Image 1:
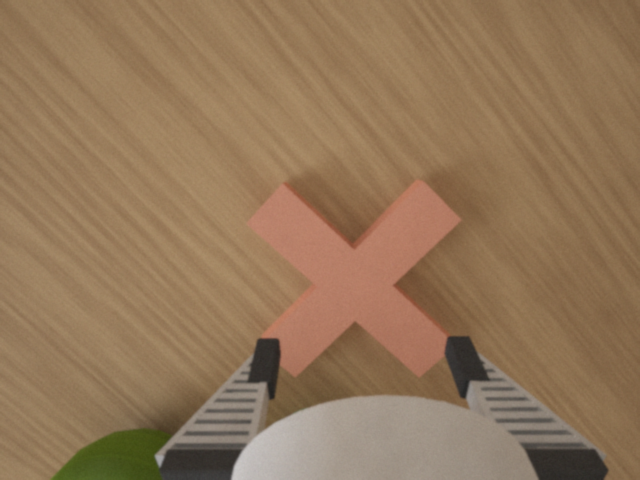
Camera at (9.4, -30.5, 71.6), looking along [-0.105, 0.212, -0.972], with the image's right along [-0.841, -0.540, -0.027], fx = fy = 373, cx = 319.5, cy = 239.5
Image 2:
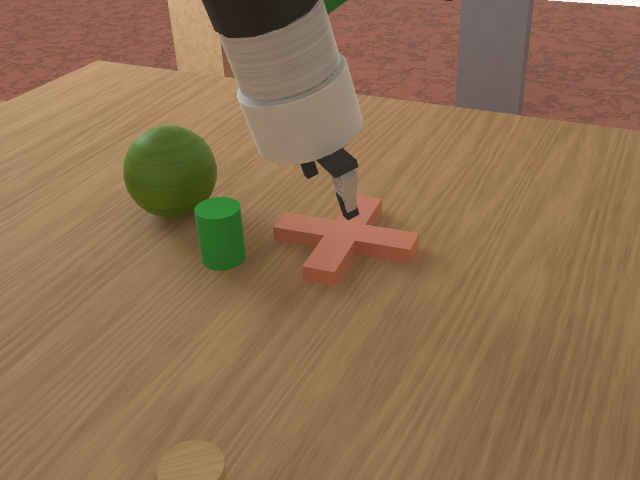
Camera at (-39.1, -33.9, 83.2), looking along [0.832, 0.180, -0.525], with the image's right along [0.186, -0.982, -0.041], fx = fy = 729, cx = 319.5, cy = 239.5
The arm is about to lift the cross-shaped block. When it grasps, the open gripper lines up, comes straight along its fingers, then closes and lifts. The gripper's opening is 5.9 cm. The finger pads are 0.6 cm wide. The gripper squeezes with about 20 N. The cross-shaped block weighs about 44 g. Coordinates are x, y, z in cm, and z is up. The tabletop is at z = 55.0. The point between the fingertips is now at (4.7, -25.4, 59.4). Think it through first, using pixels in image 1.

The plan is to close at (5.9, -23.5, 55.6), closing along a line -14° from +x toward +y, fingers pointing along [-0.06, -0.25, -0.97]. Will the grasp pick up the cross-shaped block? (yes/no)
Open fingertips: (266, 277) and (353, 363)
Their height above the table: 0.6 cm
Way in: clear.
The fingers overlap it by 0.6 cm from their tips.
Width at the pads: 2.3 cm
Once gripped, the pads press on it head-on.
Weight: about 44 g
Center of mass: (354, 281)
The pads can hold that.
Answer: yes
